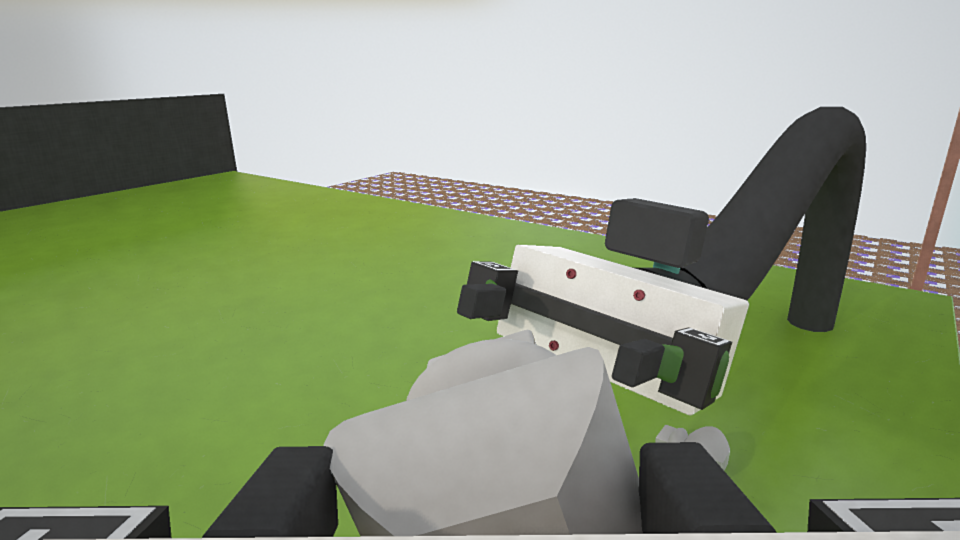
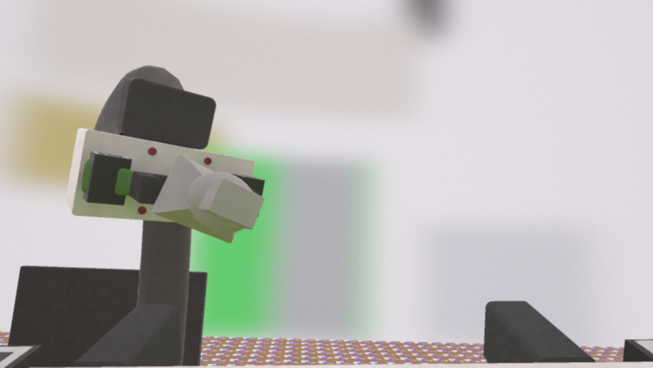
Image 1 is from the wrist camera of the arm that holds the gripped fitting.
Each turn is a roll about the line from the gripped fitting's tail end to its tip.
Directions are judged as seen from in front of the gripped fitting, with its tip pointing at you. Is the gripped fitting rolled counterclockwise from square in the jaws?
No
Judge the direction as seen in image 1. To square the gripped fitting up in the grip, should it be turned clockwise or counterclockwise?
Clockwise
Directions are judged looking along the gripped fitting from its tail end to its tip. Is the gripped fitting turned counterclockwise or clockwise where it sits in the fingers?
Counterclockwise
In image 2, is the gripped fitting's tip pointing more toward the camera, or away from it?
Toward
